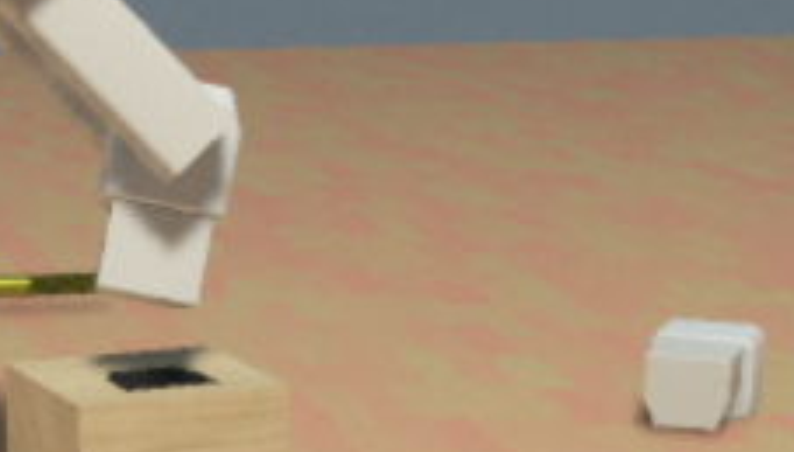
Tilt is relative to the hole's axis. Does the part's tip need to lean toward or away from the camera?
It needs to lean away from the camera.
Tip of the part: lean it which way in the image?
Right
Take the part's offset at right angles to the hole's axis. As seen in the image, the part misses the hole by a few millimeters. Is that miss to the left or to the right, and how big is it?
To the left, 2 mm
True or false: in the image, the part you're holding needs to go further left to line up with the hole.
False
